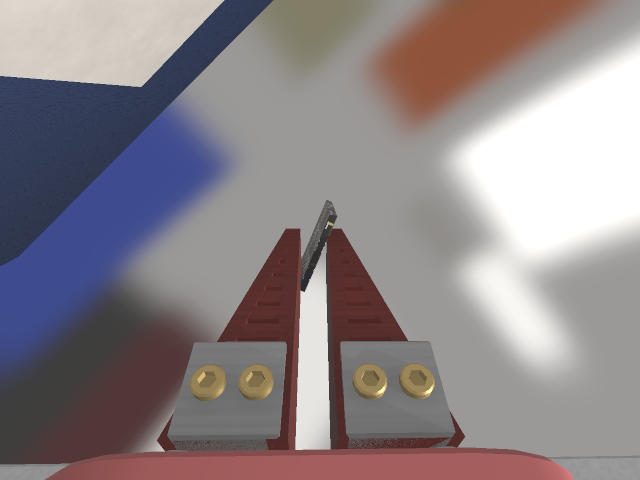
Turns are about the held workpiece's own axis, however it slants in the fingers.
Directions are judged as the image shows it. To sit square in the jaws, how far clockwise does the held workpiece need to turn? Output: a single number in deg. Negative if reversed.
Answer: -22

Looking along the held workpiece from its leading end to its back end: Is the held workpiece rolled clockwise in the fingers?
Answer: no

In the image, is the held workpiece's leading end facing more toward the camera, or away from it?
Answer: away
